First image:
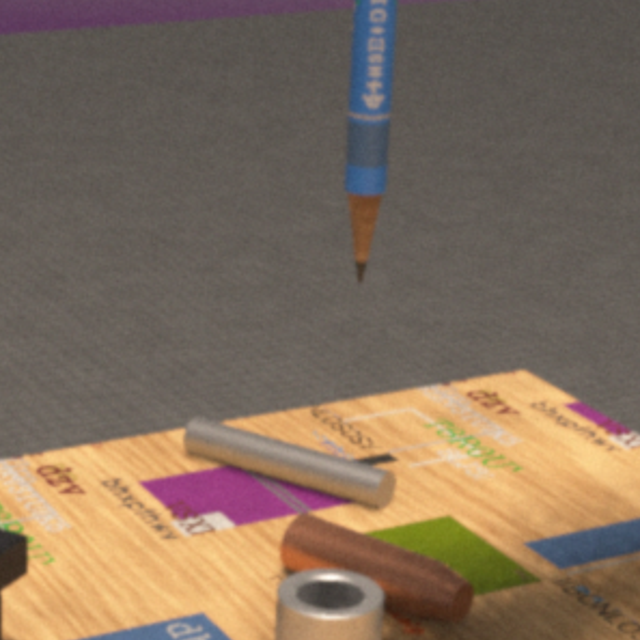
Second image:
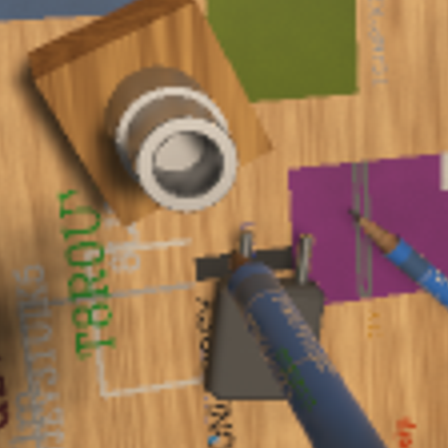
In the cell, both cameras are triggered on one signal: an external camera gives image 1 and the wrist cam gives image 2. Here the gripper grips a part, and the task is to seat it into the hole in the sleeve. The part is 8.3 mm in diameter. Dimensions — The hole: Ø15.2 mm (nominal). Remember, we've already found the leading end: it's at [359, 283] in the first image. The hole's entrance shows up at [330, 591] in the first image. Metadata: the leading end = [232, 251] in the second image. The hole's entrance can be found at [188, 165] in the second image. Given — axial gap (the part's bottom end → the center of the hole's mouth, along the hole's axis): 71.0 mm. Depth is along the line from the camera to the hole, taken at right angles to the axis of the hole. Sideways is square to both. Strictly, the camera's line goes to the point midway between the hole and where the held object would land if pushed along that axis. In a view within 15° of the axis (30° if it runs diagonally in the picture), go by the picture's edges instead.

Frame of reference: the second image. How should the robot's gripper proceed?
It's lined up and straight, so push it straight in.
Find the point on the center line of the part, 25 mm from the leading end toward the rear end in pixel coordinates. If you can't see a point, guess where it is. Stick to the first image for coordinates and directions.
[366, 162]
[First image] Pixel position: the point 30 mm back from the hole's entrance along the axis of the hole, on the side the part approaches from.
[337, 466]
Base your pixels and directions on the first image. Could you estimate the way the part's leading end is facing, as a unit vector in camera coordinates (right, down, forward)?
[-0.03, 0.90, 0.44]
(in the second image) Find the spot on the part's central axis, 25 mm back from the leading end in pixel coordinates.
[258, 295]
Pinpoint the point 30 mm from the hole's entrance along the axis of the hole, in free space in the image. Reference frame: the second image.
[208, 199]
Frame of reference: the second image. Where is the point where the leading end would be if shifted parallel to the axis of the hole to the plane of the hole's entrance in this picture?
[179, 159]
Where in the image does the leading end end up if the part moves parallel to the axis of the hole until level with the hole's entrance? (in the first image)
[342, 593]
